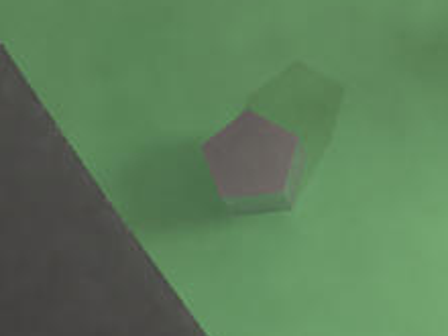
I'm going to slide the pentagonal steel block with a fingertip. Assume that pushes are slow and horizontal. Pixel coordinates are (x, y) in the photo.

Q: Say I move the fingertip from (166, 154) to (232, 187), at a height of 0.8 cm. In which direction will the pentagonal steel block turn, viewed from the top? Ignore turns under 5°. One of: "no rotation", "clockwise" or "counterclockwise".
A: counterclockwise
